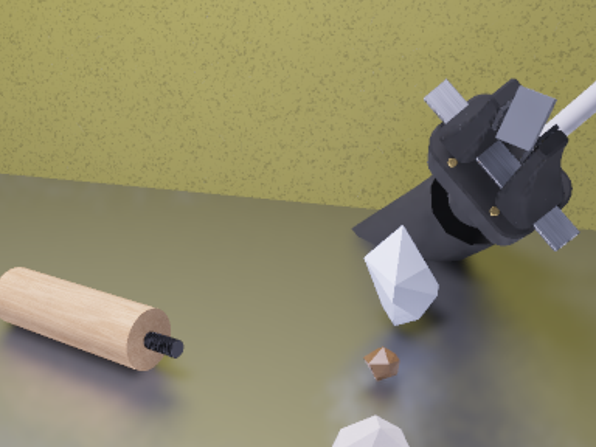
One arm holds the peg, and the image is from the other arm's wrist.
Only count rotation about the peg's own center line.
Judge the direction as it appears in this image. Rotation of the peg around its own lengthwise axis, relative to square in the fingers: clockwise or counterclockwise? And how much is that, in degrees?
Counterclockwise, 25 deg
